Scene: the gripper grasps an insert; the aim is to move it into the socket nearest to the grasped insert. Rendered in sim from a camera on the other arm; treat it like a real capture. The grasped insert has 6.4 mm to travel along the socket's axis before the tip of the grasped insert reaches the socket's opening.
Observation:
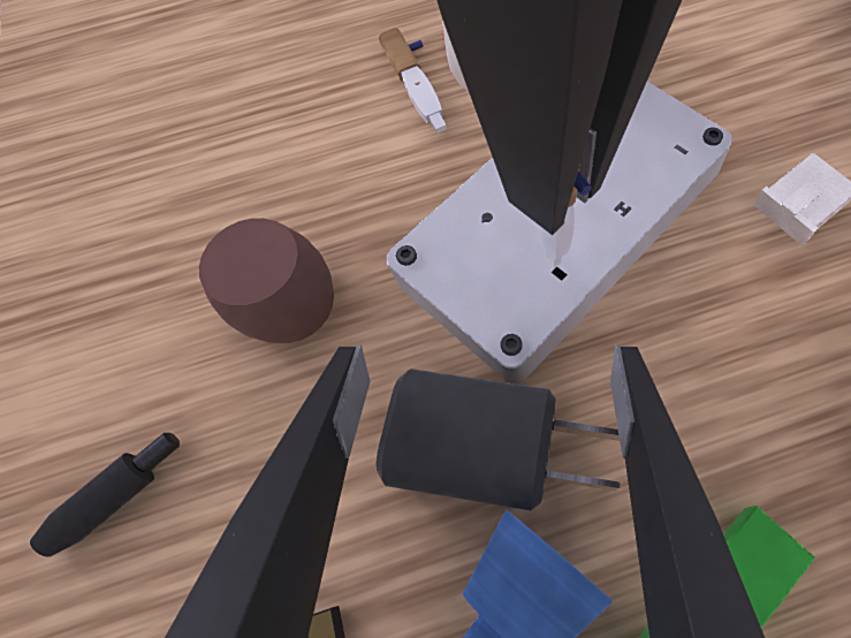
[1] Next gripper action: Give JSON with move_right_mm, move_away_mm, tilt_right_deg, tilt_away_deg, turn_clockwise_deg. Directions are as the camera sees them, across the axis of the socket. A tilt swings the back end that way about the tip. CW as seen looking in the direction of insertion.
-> {"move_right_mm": 1.6, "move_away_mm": -0.6, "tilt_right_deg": -1, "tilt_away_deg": -2, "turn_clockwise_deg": -16}

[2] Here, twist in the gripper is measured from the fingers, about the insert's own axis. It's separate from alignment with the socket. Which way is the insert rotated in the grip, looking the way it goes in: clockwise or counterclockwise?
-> clockwise

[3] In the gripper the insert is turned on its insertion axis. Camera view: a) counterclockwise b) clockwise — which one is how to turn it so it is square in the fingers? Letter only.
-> a

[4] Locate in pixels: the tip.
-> (553, 260)

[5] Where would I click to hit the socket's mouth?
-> (559, 273)

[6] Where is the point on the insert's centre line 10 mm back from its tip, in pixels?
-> (555, 239)

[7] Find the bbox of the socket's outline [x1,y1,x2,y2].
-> [550, 266, 567, 280]

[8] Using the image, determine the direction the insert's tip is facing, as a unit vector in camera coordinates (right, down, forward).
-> [0.02, 0.41, 0.91]

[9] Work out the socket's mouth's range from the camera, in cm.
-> 15.8 cm

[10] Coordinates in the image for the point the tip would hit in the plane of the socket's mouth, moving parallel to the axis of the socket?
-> (553, 271)

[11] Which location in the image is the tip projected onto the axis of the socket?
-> (559, 262)

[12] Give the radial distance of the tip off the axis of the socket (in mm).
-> 1.7 mm
